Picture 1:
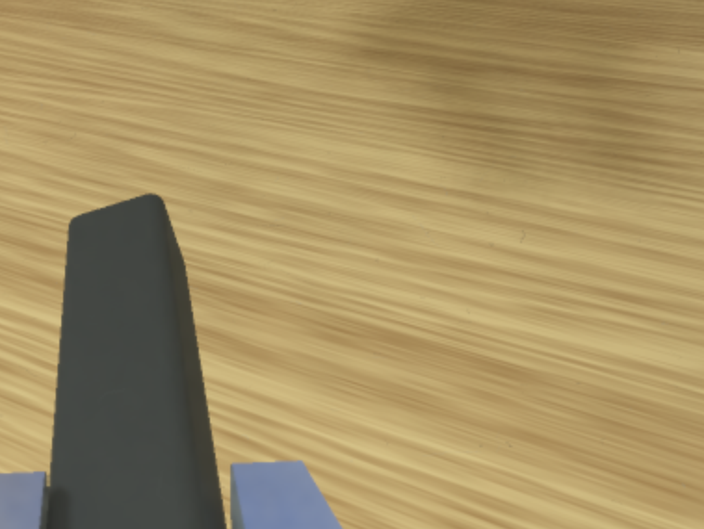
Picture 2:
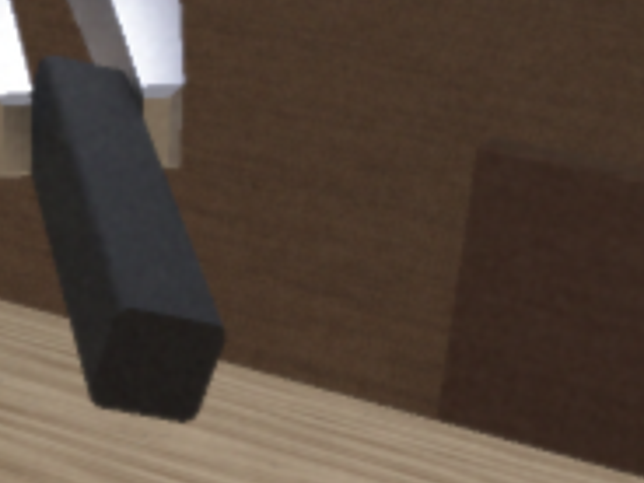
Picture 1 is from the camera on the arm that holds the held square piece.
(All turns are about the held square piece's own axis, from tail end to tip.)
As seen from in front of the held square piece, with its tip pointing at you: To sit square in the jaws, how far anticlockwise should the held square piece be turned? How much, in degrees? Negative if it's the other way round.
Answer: +15
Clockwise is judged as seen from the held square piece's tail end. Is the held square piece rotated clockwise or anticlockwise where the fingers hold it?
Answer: Anticlockwise
